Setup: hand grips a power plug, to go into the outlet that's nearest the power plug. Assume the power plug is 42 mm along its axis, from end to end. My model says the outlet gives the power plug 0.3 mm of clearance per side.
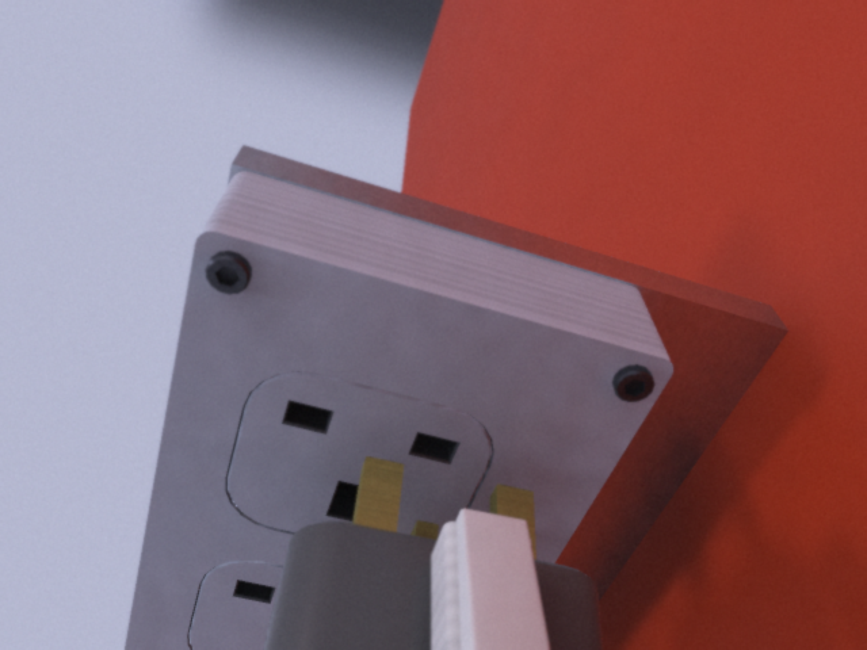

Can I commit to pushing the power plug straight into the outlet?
No. Swing the power plug's back end 3° to the right and 10° nearer to the camera, pivoting on its leading end. Roll it 3° clockwise, as seen from its back end. Move the power plug 14 mm to the left and 4 mm nearer to the camera. Then guide it straight in.

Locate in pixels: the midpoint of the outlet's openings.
(357, 472)

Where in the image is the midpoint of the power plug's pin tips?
(433, 509)

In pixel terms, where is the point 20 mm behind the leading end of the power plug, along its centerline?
(425, 621)

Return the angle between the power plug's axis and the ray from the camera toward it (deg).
56°

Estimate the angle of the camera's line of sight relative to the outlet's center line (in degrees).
44°

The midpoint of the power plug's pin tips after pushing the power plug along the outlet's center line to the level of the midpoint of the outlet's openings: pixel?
(433, 491)

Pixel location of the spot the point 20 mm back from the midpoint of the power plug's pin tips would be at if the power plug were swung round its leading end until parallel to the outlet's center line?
(433, 609)
